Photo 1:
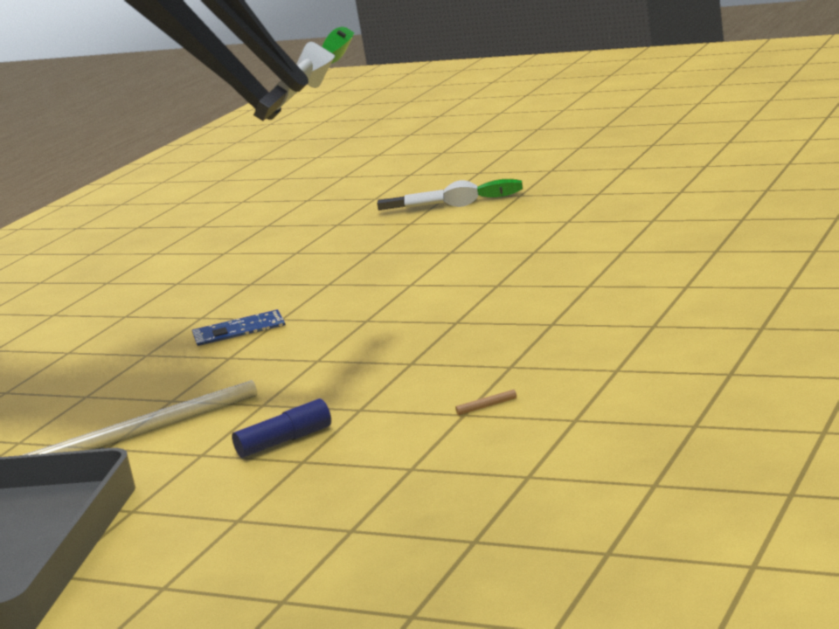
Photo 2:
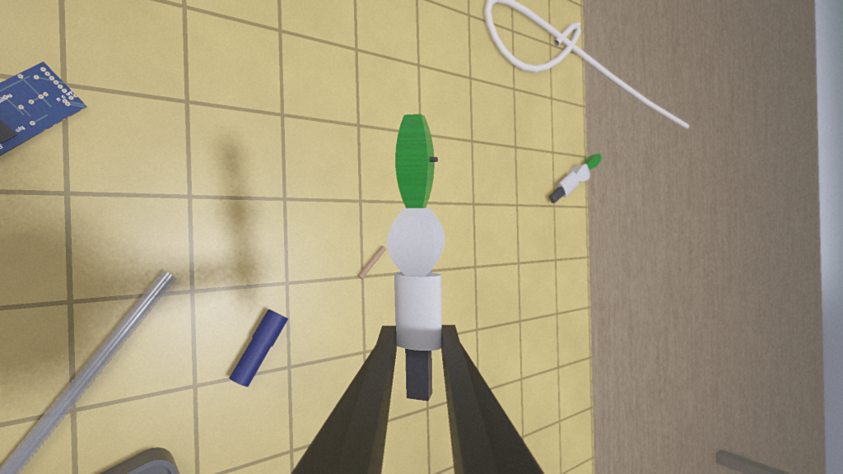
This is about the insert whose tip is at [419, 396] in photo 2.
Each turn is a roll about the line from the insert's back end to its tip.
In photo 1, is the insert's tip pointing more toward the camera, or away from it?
Toward

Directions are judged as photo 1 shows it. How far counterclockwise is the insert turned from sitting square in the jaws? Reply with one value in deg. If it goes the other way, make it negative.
+16

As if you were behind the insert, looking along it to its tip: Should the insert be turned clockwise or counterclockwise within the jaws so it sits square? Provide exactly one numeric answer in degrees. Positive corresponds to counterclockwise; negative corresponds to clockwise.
+16

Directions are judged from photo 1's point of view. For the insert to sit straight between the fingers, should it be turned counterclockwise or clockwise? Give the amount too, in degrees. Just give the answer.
Clockwise, 16 degrees
